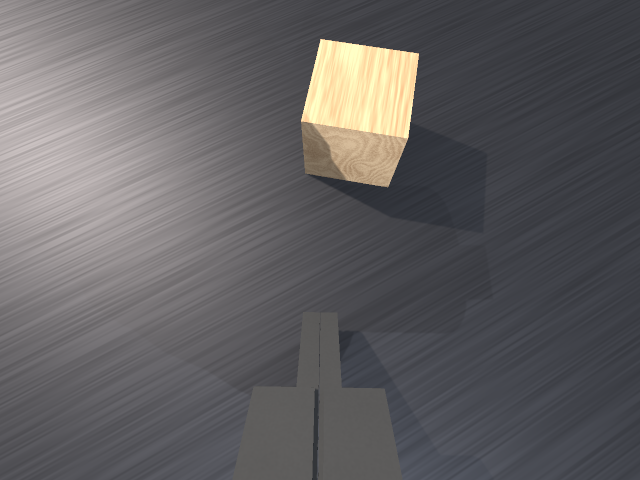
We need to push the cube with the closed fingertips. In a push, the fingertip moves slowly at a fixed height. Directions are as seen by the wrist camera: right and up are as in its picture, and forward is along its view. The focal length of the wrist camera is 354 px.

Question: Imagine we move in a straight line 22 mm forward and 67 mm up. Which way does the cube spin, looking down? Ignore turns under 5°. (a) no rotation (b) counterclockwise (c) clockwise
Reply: c
